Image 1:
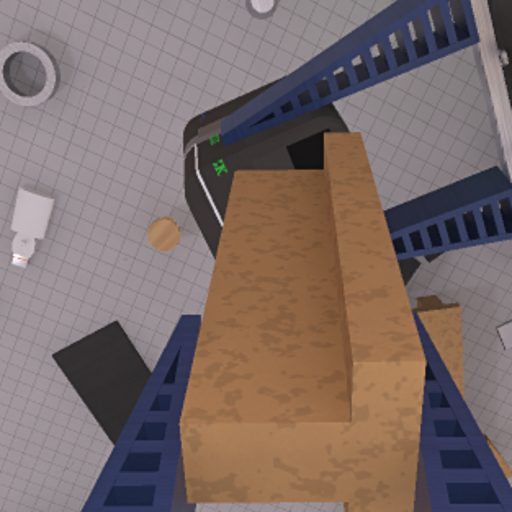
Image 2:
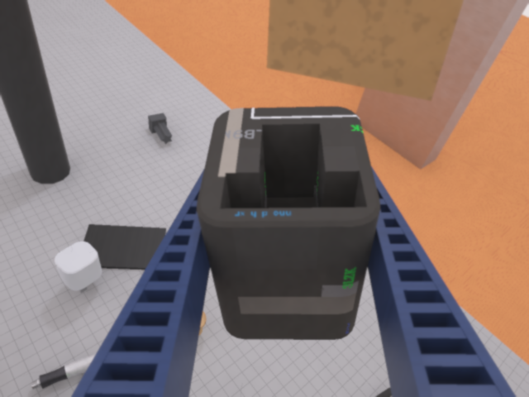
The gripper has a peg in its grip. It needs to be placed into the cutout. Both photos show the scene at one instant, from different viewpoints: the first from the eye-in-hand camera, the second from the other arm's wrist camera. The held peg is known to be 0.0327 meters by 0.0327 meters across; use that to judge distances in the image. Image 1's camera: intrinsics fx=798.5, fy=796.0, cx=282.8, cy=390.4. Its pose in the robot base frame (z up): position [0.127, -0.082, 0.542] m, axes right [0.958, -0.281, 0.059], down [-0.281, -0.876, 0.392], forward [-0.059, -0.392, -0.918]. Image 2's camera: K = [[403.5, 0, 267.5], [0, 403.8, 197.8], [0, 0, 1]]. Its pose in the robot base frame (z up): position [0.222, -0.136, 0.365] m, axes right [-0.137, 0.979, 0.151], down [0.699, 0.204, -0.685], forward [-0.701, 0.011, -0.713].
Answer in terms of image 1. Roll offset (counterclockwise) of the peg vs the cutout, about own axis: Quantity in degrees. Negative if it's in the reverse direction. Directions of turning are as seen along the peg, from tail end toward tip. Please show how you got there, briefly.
Across its tip, its midline runs from [236, 196] to [358, 194]
Matched to the cutout, that would run from [241, 217] to [355, 173]
So it's rolled about 21° clockwise
Final answer: -21
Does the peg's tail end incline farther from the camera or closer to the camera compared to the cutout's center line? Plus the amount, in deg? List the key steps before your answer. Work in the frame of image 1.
Tip at [297, 195]
50 mm back along its center line: [298, 269]
If it were straight, that would be at [326, 277]
The difference has a component of 16.1 px closer to the camera
At about 4.17 px/mm, that's 16.1 / 4.17 = 3.9 mm
Its tail end leans asin(3.9 / 50) = 4° that way, so its tip points farther from the camera
Final answer: closer, 4°
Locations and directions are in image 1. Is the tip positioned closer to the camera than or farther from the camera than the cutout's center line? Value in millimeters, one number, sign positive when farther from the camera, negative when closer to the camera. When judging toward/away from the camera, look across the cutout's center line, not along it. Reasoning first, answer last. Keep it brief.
Image 1: tip at [297, 195], cutout at [293, 207]
Image 2: tip at [361, 57], cutout at [291, 161]
Let g be the gap along the axis, d the offset away from image 1's camera, and s the offset to the right in image 1
s ≈ 2.0 mm
In image 1 it looks -2.6 mm out along the axis: 0.38 g + 0.93 d - 0.01 s = -2.6
In image 2 it looks 23.1 mm out along the axis: 0.77 g + 0.03 d - 0.63 s = 23.1
Solving: g = 32.3 mm, d = -16.0 mm
Final answer: -16.0
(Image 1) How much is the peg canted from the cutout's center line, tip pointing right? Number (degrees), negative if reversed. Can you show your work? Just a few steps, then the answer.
Tip at [297, 195]
50 mm back along its center line: [298, 269]
If it were straight, that would be at [326, 277]
The difference has a component of 23.9 px left
At about 4.66 px/mm, that's 23.9 / 4.66 = 5.1 mm
Its tail end leans asin(5.1 / 50) = 6° that way, so its tip points right
Final answer: 6
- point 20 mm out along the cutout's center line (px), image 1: [302, 232]
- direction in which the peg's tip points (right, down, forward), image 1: [0.01, -0.52, 0.85]
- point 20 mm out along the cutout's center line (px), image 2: [291, 99]
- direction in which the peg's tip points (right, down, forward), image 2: [-0.04, 0.78, 0.63]
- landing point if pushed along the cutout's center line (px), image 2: [347, 166]
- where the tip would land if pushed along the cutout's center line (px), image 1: [284, 158]
